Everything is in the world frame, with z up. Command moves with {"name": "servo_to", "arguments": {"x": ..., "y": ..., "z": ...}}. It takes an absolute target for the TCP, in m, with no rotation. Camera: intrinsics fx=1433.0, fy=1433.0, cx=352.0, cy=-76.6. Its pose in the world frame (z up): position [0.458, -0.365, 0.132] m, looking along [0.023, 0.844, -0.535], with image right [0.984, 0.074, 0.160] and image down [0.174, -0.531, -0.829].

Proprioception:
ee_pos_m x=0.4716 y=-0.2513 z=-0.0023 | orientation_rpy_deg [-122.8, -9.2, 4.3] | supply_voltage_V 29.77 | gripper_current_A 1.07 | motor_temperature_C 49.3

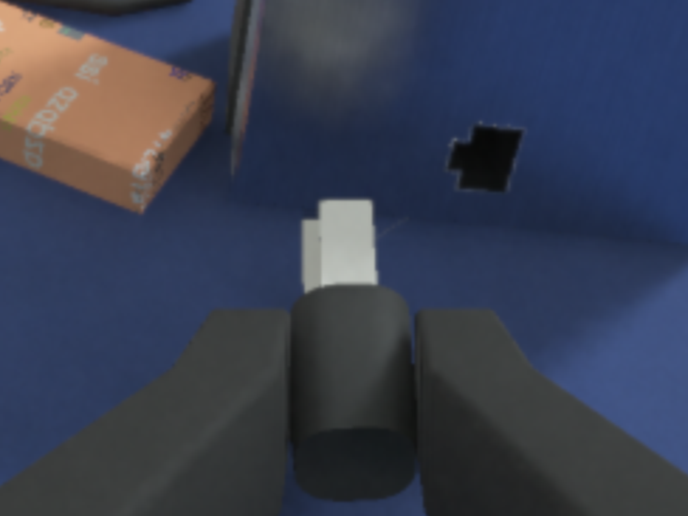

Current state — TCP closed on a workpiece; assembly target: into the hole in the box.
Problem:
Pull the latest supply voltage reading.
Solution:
29.77 V

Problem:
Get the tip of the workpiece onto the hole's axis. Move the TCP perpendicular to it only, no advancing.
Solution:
{"name": "servo_to", "arguments": {"x": 0.4930, "y": -0.2490, "z": -0.0027}}
